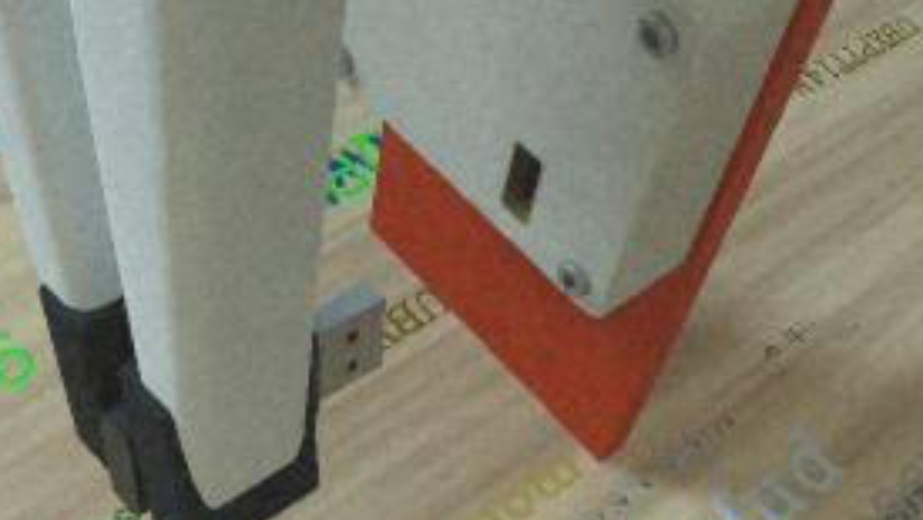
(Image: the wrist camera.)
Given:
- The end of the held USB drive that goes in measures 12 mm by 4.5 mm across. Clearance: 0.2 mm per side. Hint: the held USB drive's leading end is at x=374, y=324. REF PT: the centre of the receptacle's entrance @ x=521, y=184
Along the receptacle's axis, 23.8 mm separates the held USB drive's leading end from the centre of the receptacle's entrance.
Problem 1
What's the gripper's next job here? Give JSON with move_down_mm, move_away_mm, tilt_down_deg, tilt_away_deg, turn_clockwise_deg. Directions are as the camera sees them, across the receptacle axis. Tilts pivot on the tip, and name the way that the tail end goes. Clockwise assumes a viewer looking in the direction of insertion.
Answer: {"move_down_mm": -6.0, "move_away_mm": -11.4, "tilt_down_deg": 2, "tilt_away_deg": 6, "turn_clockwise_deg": 12}
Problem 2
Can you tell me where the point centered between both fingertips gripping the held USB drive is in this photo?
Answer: x=195, y=459
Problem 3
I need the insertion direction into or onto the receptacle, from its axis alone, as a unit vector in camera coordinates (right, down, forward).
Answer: [0.76, -0.52, 0.39]
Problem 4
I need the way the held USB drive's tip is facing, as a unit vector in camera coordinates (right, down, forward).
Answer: [0.74, -0.47, 0.48]
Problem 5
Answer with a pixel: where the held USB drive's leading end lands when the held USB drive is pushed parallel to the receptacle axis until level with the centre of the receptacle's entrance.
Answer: x=505, y=244
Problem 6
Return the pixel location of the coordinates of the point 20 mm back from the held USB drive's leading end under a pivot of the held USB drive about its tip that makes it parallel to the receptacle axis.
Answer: x=251, y=400
